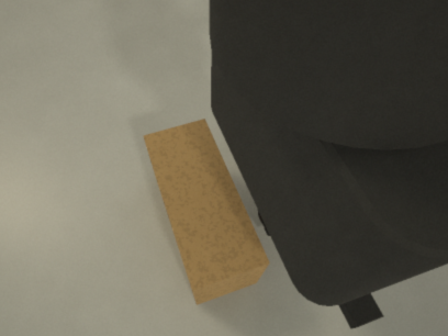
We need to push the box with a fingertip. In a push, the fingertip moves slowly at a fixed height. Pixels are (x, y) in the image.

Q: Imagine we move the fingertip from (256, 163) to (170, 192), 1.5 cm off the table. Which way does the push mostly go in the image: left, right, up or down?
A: left

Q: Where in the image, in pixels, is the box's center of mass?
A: (200, 210)

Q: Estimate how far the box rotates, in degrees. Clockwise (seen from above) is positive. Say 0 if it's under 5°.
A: -38
